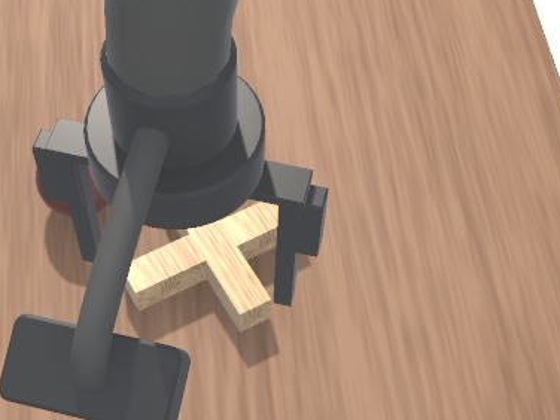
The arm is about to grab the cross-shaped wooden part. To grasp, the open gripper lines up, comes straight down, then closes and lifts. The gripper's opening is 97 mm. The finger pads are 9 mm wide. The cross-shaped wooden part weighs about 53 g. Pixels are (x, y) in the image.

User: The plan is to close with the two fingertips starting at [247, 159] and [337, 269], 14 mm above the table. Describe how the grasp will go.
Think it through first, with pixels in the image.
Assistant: Way in: clear.
The fingers overlap it by 8 mm from their tips.
Width at the pads: 20 mm
Once gripped, the pads press on it head-on.
Weight: about 53 g
Center of mass: [213, 249], 54 mm horizontally from the middle of where it's gripped
The pads can hold that.
Answer: It's held firmly, and lifts cleanly.
